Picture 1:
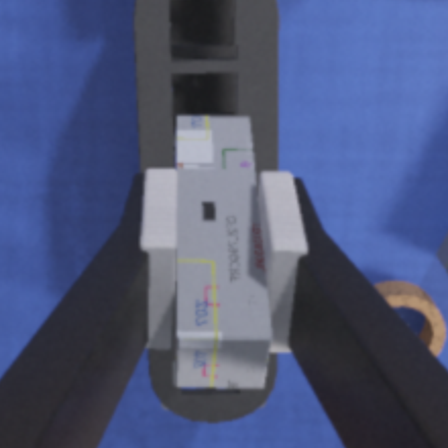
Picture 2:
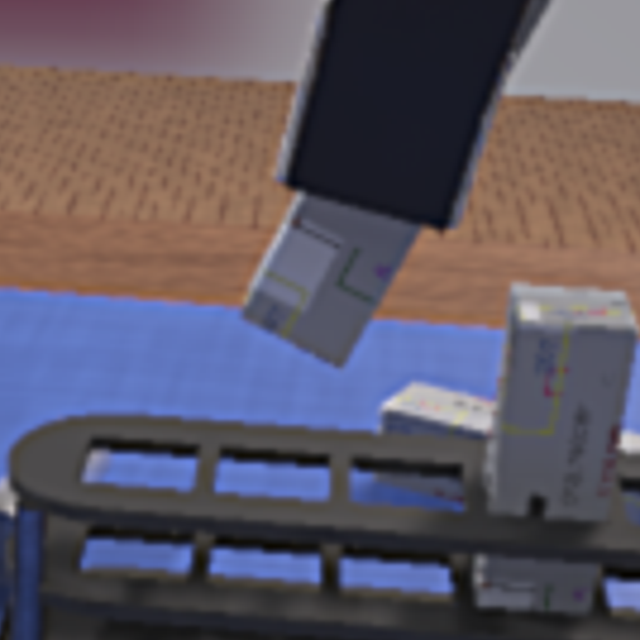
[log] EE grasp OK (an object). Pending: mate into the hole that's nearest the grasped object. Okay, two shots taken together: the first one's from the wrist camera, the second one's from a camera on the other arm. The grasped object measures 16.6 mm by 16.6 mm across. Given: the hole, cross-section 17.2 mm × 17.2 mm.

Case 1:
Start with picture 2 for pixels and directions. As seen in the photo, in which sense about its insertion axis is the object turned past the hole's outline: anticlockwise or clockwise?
clockwise

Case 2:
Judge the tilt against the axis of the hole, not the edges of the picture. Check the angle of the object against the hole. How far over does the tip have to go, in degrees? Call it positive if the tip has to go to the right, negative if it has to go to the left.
+23°

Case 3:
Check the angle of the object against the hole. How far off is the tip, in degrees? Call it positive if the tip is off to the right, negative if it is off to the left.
-23°

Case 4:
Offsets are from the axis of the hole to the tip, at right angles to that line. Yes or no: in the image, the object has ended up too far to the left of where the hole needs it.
No

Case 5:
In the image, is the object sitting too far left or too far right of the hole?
Right
